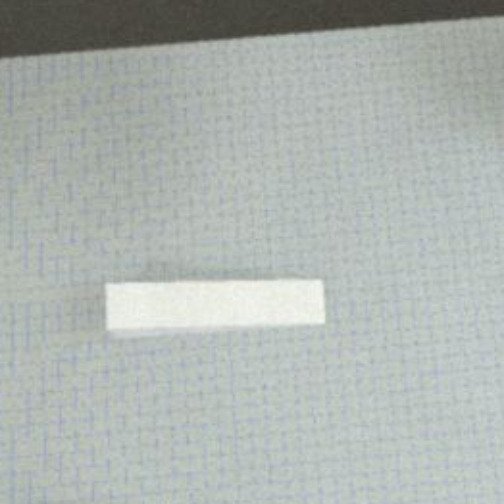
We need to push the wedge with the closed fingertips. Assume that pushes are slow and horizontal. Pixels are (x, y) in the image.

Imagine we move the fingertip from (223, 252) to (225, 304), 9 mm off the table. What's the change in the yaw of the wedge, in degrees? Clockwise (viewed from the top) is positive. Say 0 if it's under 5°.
19
